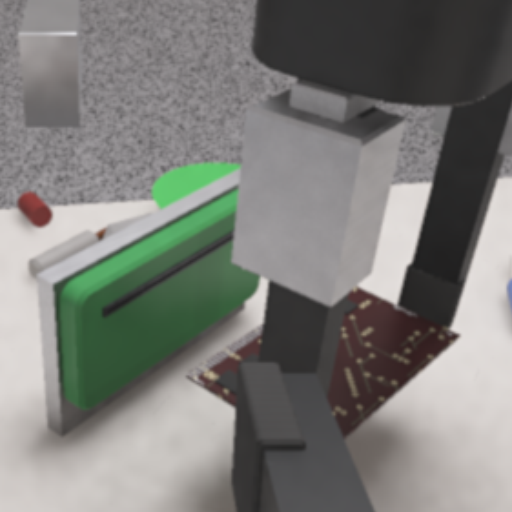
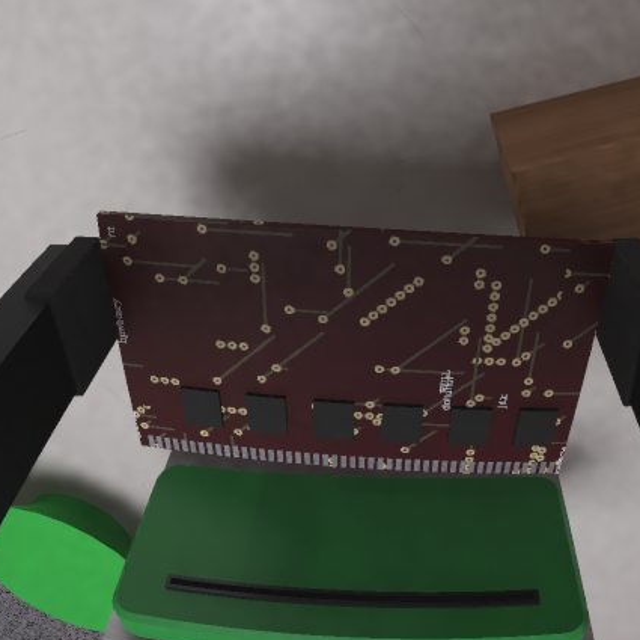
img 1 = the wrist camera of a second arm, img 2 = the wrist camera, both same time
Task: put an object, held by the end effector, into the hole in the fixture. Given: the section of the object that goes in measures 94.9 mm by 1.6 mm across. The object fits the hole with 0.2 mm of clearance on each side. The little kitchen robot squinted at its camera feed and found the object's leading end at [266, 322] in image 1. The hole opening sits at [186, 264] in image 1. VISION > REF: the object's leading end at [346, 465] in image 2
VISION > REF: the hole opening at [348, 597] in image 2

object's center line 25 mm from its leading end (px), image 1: [318, 350]
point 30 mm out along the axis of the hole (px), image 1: [243, 292]
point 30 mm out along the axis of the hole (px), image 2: [342, 527]
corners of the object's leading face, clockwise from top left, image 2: [153, 442], [546, 469], [547, 474], [151, 447]
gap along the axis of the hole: 42.7 mm
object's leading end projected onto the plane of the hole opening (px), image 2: [354, 573]
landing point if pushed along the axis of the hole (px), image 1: [183, 281]

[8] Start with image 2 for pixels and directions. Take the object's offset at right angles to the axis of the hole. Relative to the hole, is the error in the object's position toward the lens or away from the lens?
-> Away from the lens

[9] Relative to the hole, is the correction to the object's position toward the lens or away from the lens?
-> Toward the lens

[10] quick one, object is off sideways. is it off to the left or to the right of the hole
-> to the right

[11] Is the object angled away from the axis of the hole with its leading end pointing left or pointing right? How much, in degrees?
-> 3° left

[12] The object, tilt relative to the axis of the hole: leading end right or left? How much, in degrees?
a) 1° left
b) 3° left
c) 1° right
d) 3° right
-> b
